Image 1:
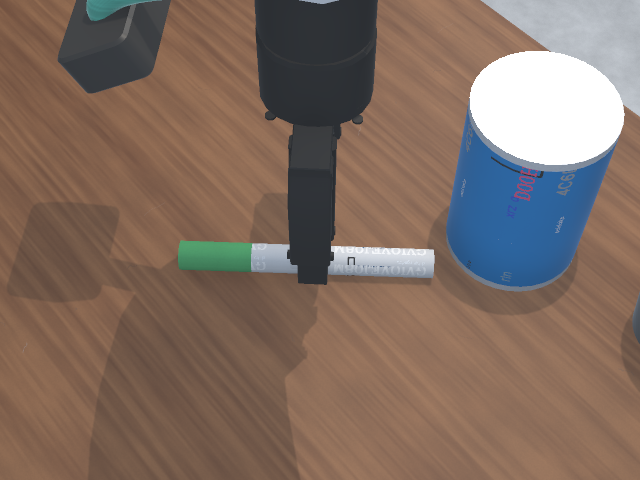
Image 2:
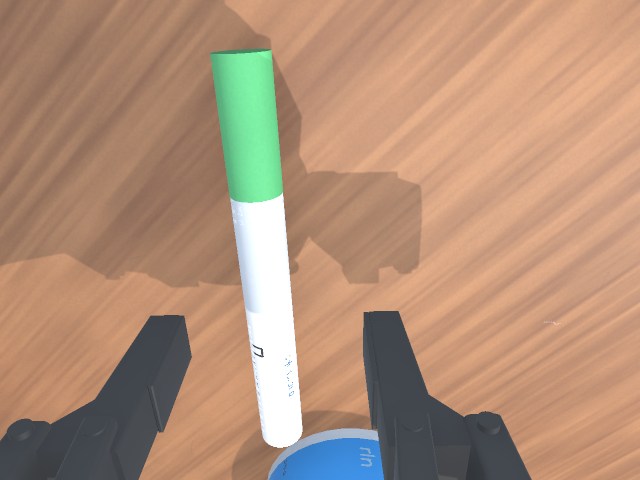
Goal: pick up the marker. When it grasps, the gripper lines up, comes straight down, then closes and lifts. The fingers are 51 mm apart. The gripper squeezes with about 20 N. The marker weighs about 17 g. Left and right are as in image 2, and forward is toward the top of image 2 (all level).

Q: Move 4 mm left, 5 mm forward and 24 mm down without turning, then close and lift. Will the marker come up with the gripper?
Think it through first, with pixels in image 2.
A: Open fingertips: [192, 279] and [345, 276]
Their height above the table: 8 mm
Way in: clear.
The fingers overlap it by 8 mm from their tips.
Width at the pads: 15 mm
Once gripped, the pads press on it about 5° from head-on.
Weight: about 17 g
Center of mass: [265, 277], 1 mm horizontally from the middle of where it's gripped
The pads can hold that.
Answer: Yes
